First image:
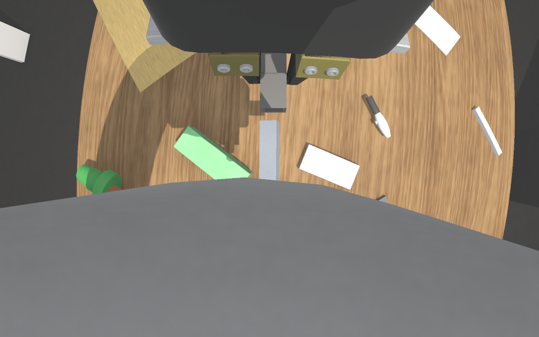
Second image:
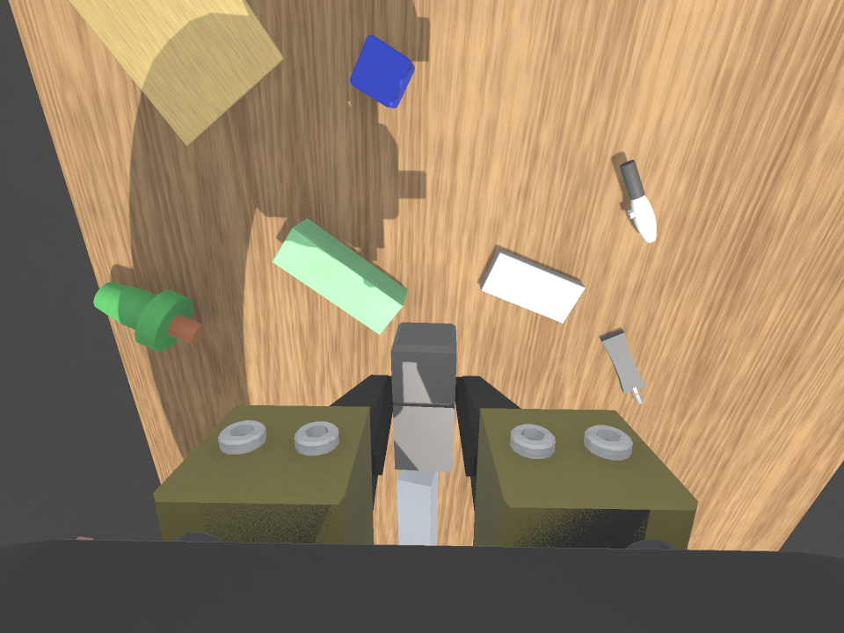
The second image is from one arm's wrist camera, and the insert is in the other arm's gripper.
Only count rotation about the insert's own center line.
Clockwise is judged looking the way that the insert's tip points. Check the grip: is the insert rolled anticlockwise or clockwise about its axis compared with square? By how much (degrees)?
anticlockwise, 10.9°
